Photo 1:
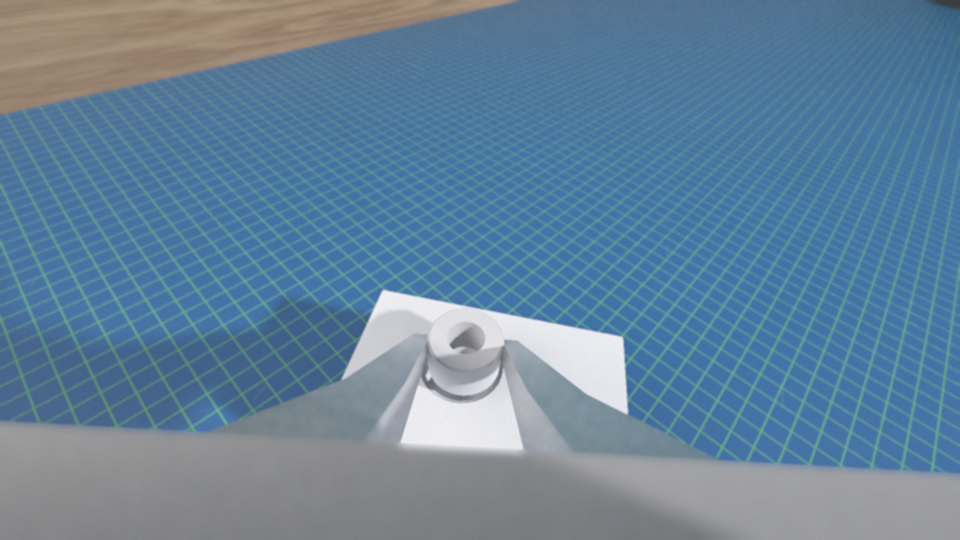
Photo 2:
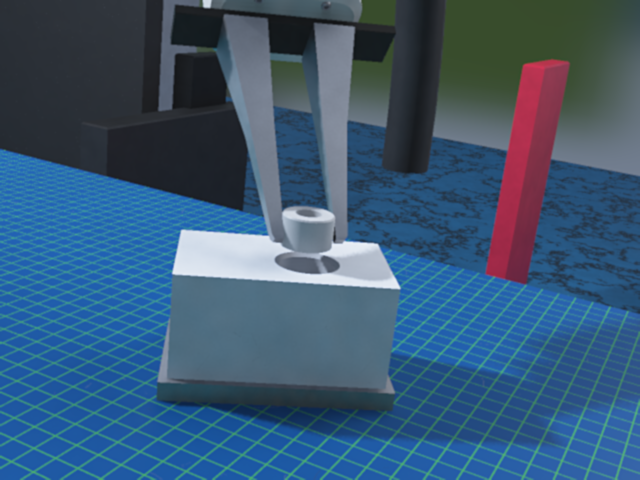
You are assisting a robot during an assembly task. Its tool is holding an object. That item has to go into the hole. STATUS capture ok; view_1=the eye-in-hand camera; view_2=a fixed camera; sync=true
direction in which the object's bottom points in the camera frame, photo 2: [-0.11, 0.95, 0.31]
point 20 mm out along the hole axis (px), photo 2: (311, 220)
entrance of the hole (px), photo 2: (307, 262)
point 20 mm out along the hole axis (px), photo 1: (464, 331)

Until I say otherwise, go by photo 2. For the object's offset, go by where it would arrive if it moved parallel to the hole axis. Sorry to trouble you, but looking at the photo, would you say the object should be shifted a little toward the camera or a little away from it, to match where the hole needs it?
toward

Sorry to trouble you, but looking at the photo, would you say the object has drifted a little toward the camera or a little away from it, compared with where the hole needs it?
away
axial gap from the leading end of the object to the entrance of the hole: 7.3 mm
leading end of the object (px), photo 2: (305, 244)
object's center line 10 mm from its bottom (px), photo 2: (307, 223)
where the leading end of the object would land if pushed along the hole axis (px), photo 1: (462, 373)
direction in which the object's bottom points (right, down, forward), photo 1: [-0.08, 0.68, 0.72]
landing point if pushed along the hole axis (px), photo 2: (303, 259)
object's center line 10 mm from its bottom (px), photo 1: (465, 345)
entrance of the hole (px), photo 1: (461, 363)
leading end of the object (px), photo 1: (463, 362)

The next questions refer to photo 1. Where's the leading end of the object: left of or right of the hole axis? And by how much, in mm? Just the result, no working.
right, 0.8 mm
